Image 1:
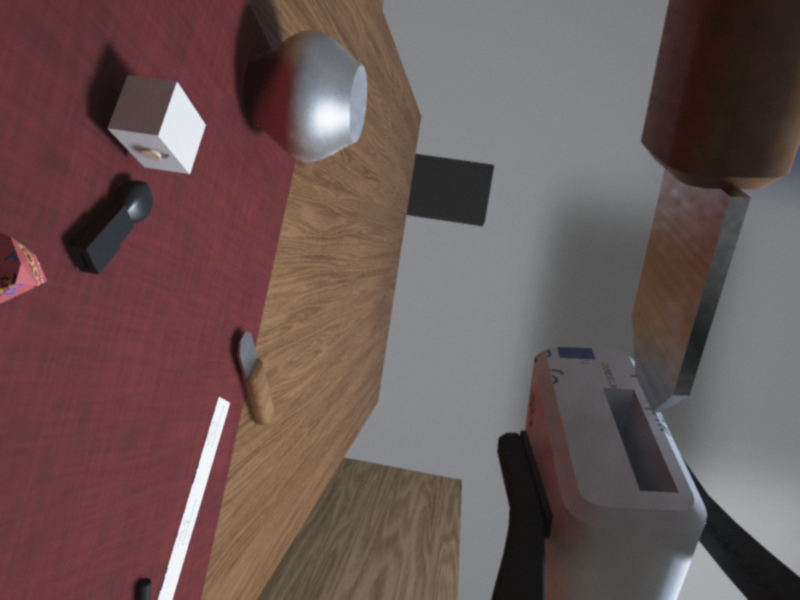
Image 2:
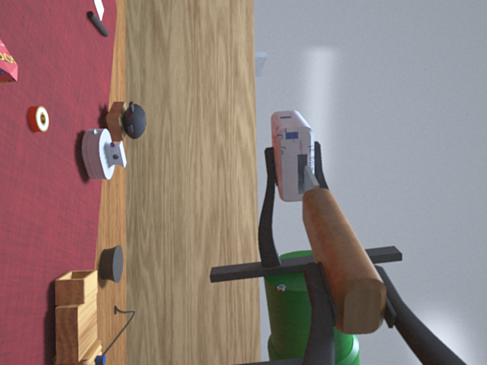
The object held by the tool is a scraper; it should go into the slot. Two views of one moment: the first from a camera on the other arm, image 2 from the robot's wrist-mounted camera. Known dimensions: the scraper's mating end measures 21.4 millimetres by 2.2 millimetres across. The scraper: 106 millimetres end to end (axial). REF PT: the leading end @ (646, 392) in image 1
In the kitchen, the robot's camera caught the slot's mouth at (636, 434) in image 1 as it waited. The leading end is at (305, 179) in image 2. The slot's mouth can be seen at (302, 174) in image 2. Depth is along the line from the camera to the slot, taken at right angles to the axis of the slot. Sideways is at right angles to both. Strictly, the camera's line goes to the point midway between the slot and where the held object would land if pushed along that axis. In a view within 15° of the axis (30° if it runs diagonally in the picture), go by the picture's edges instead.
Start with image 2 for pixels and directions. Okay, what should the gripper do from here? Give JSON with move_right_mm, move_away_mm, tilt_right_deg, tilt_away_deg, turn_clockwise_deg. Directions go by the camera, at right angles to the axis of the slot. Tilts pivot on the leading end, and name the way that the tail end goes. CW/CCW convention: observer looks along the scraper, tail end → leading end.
{"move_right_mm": -0.1, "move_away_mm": 0.3, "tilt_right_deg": 0, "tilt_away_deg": 0, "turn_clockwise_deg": 0}

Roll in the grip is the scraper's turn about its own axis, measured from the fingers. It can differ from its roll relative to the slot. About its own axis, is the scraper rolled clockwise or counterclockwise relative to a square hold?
Counterclockwise
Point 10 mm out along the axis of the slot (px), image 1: (649, 387)
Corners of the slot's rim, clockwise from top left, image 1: (602, 387), (633, 389), (679, 492), (639, 490)
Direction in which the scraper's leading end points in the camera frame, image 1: [0.00, 0.87, 0.50]
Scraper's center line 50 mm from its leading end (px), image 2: (322, 219)
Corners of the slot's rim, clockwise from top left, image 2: (297, 154), (307, 153), (307, 193), (298, 194)
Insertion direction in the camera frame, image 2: [0.00, -0.36, 0.93]
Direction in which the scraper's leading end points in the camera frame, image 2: [0.00, -0.36, 0.93]
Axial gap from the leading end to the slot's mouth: 9 mm
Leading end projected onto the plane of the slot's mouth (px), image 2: (302, 174)
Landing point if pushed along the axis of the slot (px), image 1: (636, 433)

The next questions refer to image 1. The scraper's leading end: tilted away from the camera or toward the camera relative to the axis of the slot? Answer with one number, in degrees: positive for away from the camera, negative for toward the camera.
0
